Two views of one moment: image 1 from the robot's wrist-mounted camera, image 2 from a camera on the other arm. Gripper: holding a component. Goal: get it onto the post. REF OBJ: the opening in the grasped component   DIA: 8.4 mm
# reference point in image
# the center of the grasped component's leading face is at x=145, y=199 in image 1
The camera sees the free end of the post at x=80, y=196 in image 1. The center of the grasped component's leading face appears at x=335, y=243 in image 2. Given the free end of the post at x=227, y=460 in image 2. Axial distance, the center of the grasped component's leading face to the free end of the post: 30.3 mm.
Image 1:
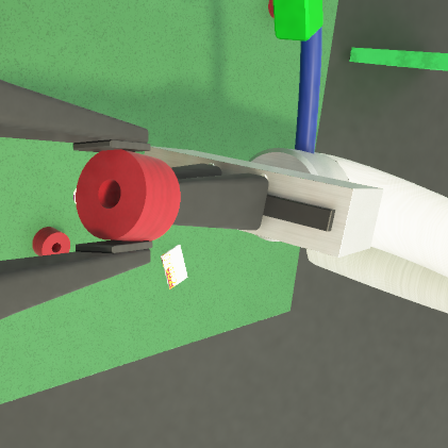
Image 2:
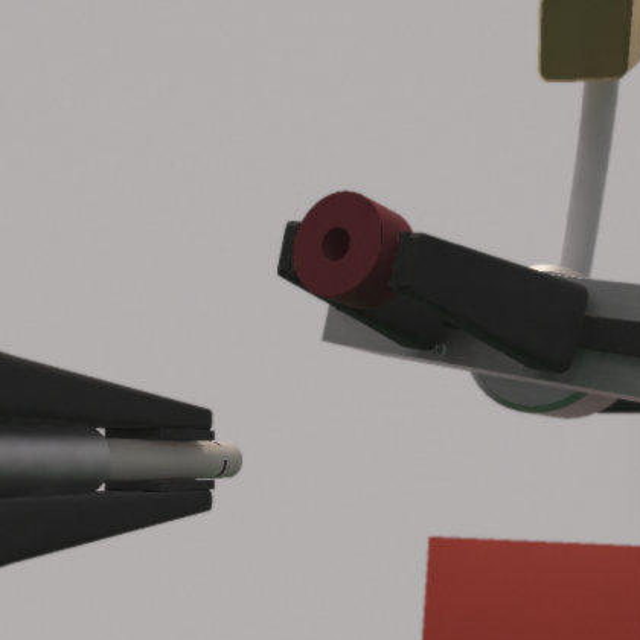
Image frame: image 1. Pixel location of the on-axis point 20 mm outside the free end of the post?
x=44, y=197
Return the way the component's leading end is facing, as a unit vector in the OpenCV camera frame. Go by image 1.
[0.58, 0.08, 0.81]
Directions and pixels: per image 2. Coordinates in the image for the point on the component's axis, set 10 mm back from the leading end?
x=357, y=253
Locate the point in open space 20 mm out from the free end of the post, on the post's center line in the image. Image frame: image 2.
x=274, y=460
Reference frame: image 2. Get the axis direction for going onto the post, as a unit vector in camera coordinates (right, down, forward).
[-0.55, 0.00, -0.83]
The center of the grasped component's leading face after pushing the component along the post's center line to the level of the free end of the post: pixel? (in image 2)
x=270, y=214
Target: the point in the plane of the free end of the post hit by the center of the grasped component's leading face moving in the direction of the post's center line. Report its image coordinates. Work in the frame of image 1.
x=196, y=197
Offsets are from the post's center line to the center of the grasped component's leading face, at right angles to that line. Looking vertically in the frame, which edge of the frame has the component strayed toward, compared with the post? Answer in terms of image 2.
The top edge
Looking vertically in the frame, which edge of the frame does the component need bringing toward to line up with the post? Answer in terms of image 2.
The bottom edge
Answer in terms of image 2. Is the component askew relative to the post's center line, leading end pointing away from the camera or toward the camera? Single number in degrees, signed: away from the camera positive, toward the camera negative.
6
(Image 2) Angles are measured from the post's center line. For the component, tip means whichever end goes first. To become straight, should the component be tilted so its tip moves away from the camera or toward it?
It should be tilted so its tip moves toward the camera.
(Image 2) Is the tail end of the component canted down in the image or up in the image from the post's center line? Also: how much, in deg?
1 degree down
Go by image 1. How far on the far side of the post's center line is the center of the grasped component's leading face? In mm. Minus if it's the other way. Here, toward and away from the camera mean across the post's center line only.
-54.2
